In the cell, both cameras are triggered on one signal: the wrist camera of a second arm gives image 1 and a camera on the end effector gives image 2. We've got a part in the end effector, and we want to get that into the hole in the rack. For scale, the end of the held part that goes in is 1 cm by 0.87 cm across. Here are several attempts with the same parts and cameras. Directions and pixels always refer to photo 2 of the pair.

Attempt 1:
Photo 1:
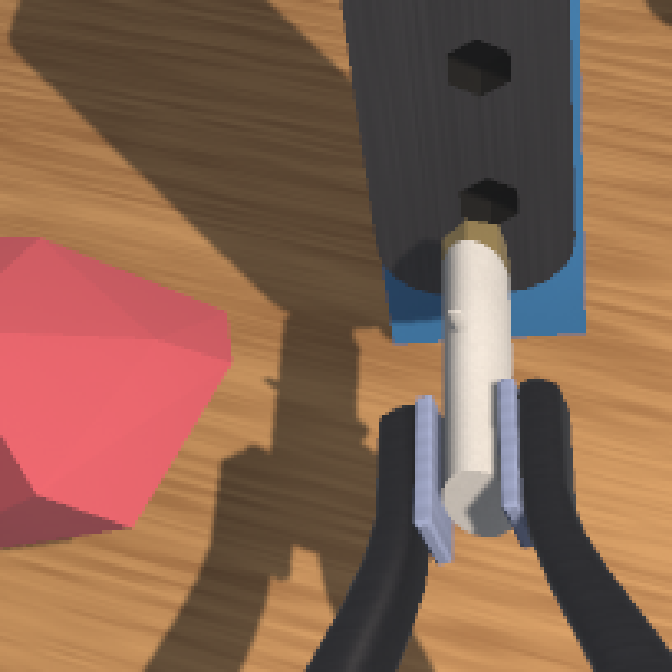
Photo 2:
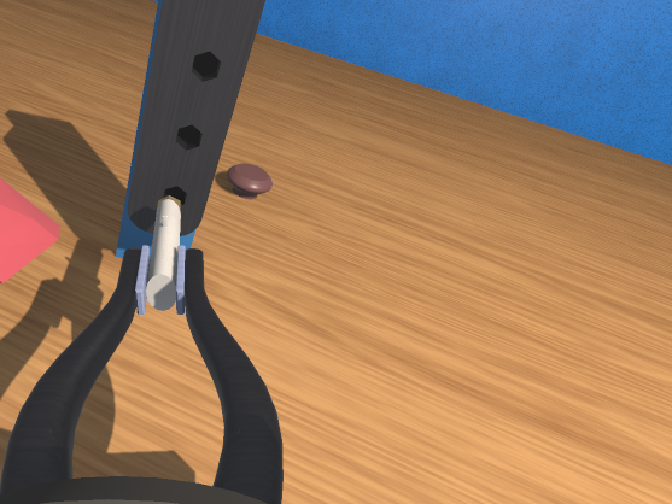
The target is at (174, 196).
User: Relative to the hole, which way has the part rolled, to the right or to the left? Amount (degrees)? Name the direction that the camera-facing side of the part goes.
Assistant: left, 13.1 deg
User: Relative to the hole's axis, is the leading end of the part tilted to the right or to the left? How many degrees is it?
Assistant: 0.0 deg

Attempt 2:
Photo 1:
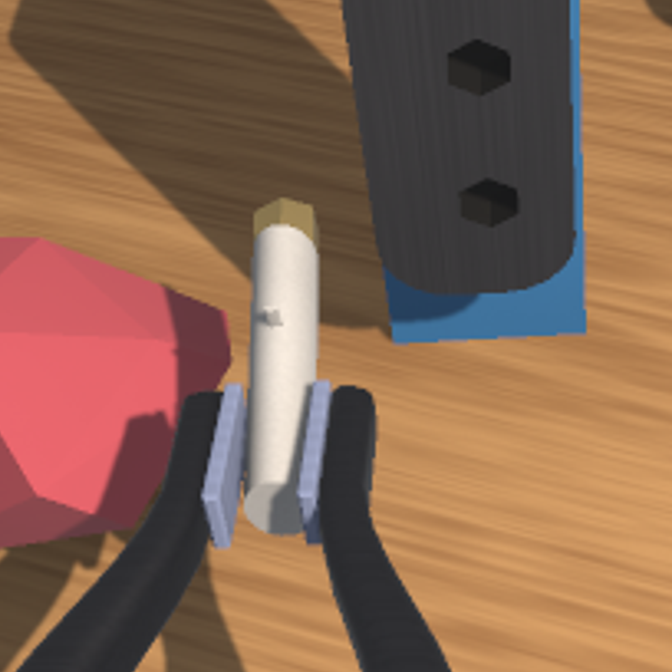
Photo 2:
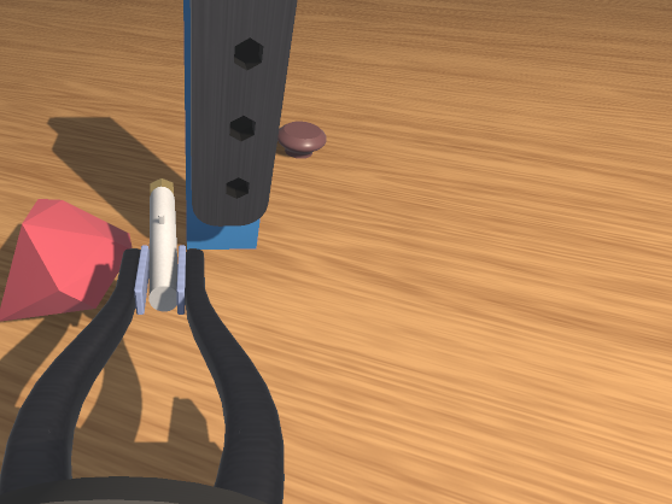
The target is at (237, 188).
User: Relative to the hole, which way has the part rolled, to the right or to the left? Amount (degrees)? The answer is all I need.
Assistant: 0.0 deg
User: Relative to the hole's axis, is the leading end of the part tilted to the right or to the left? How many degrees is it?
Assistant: left, 1.5 deg

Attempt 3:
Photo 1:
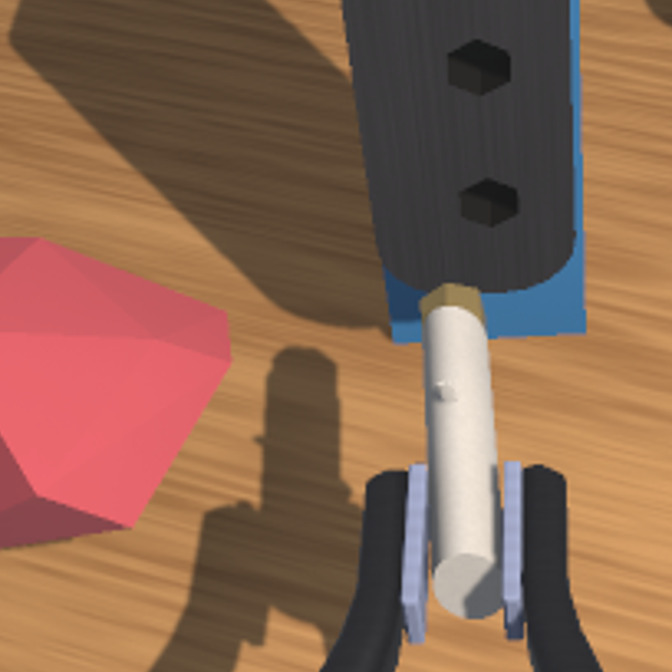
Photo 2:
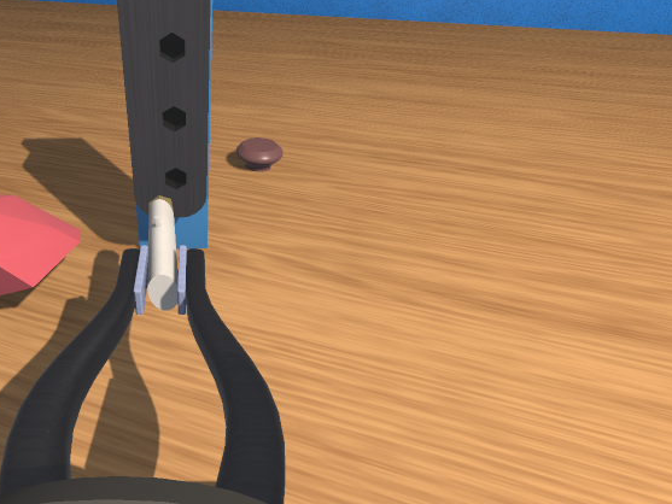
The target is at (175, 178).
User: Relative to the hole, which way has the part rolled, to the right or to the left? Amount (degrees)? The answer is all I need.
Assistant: left, 7.7 deg
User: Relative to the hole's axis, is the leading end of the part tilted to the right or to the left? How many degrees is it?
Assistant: left, 2.5 deg

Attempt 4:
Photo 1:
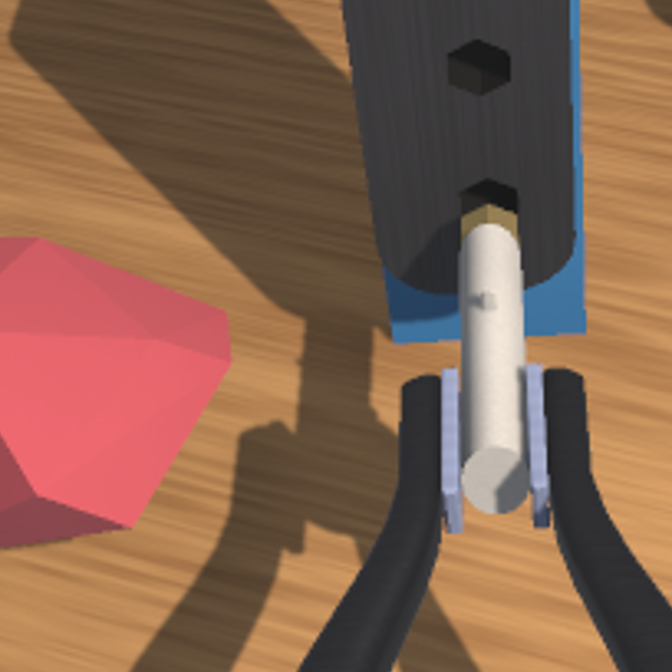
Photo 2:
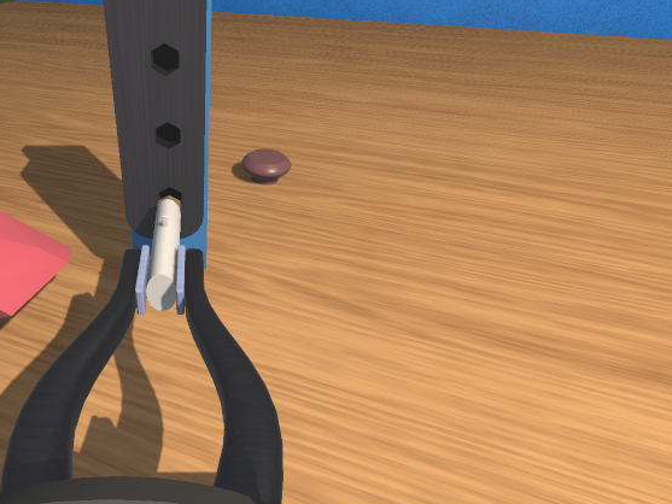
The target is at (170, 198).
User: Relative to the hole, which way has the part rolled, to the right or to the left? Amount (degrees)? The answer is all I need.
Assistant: 0.0 deg
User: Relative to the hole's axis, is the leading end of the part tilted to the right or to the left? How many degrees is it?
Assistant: 0.0 deg

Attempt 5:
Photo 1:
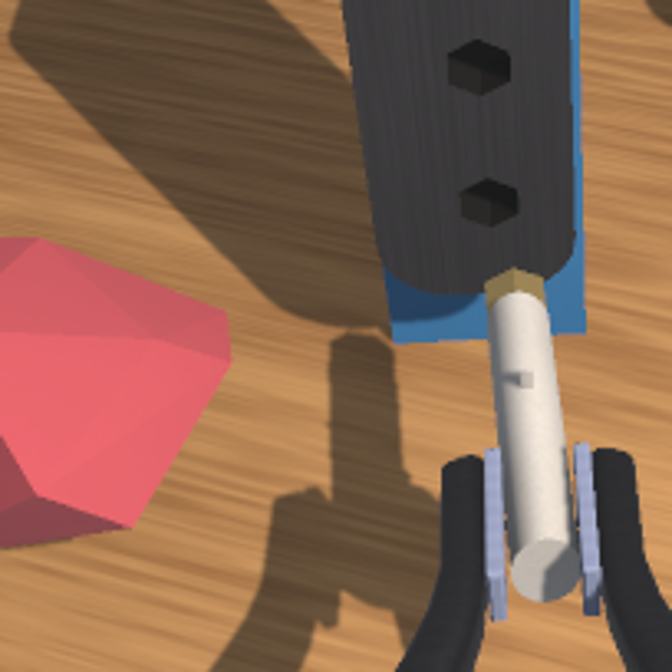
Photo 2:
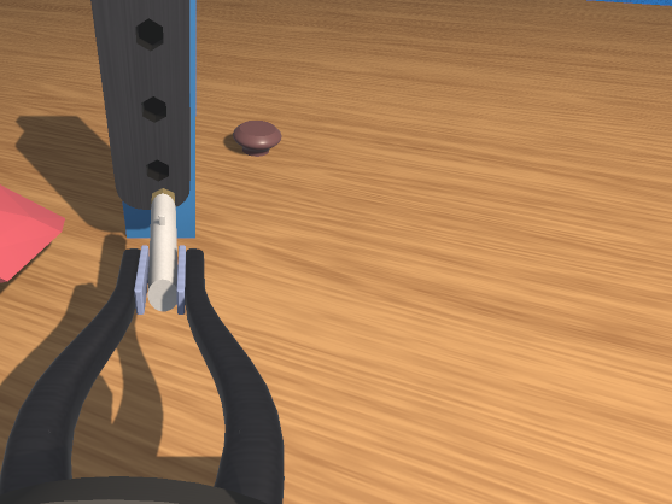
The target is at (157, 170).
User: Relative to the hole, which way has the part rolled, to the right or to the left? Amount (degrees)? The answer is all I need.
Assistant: left, 0.1 deg
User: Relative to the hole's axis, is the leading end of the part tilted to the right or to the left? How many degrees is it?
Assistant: left, 3.3 deg

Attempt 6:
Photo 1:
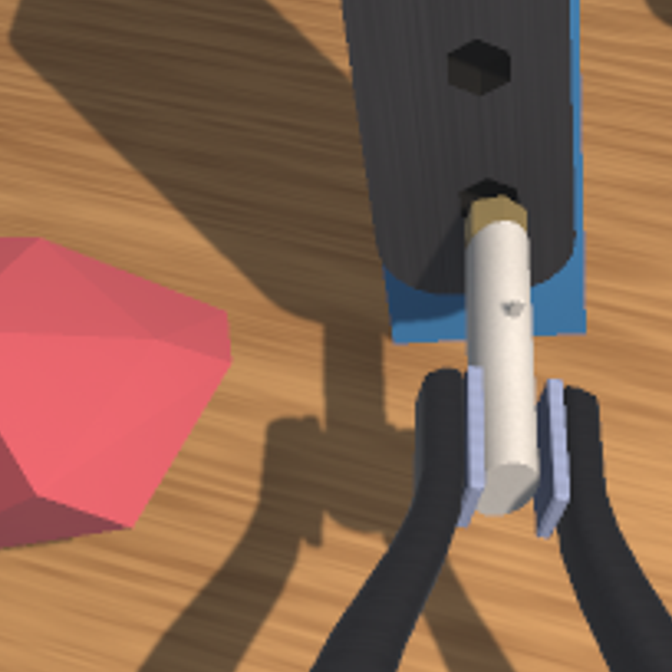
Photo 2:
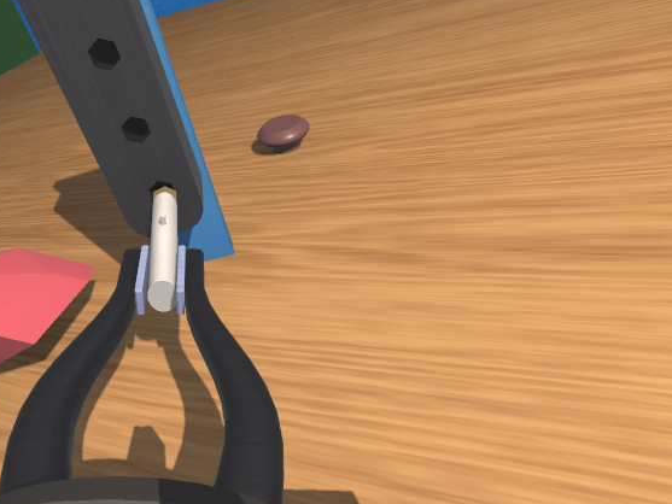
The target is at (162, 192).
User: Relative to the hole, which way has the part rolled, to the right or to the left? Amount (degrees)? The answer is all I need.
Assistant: right, 17.8 deg
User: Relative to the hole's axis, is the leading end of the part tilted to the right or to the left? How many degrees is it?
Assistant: left, 3.1 deg
